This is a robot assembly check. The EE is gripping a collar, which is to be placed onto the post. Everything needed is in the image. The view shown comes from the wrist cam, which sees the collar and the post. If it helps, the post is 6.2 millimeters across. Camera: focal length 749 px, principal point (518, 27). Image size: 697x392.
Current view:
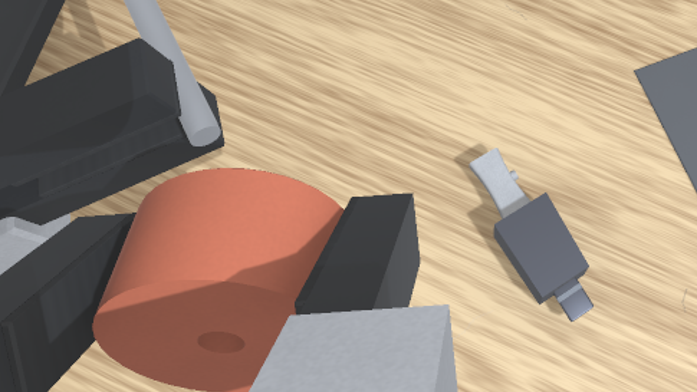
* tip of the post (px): (205, 136)
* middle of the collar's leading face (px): (250, 233)
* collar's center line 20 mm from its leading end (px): (222, 337)

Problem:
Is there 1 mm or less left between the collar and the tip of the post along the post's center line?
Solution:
no
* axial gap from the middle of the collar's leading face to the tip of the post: 25.7 mm
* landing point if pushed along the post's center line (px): (200, 129)

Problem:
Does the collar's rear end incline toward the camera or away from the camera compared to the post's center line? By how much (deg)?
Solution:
toward, 13 degrees

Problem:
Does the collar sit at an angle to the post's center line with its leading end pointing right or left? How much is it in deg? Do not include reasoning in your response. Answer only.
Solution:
right, 32 degrees

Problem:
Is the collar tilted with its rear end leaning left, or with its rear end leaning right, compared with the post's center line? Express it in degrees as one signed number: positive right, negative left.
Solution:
-32

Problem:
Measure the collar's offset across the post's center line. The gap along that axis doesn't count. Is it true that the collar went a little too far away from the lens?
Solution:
No
